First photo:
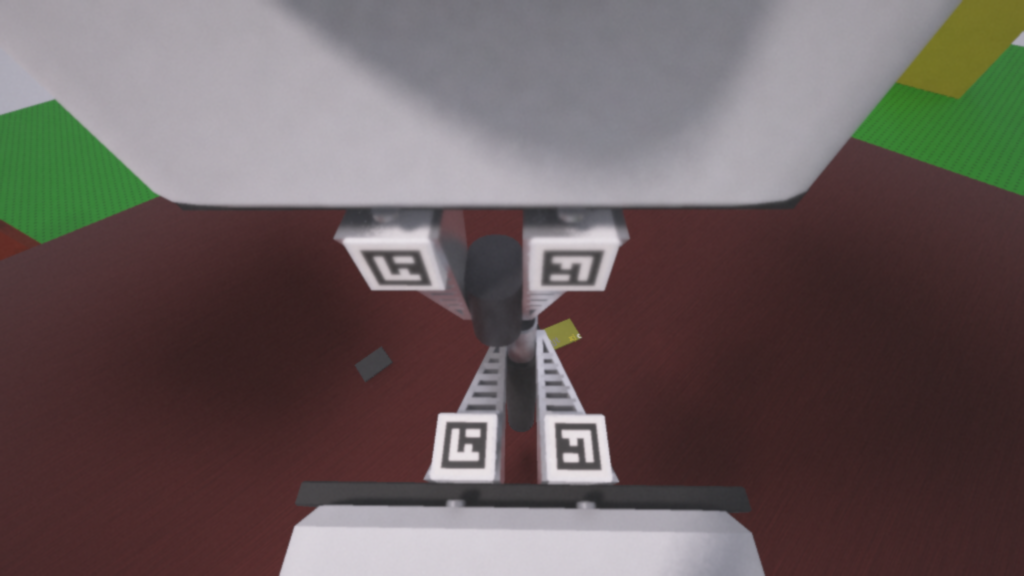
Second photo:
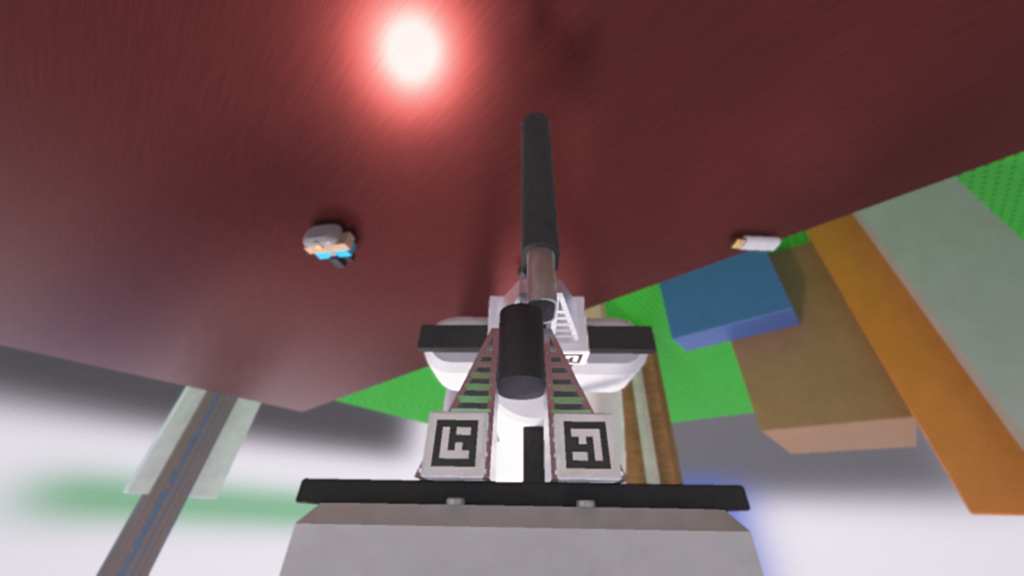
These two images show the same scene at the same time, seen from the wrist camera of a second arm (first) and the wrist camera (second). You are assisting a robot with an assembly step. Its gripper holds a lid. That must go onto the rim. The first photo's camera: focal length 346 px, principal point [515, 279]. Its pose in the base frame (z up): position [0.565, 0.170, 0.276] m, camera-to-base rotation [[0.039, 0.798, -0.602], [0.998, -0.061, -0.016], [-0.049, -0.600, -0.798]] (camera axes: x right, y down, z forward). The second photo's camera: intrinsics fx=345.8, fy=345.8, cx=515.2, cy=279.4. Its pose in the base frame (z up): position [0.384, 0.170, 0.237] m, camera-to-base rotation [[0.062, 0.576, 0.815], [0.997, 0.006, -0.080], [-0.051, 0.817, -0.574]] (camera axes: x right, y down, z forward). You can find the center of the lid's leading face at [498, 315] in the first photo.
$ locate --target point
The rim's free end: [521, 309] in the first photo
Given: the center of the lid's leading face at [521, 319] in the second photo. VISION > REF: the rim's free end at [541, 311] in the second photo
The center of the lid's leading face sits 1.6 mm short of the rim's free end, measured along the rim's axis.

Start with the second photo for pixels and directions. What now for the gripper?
Move the lid 8.0 mm to the right and 3.1 mm nearer to the camera. Then push it straight on.
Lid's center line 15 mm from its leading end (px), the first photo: [496, 289]
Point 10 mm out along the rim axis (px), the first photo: [521, 293]
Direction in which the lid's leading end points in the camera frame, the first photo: [0.01, 0.62, 0.79]
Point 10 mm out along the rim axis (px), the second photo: [542, 335]
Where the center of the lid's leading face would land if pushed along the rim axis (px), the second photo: [521, 316]
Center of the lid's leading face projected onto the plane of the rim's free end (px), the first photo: [498, 317]
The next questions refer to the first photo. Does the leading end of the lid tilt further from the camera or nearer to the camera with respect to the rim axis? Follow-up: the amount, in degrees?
1° nearer
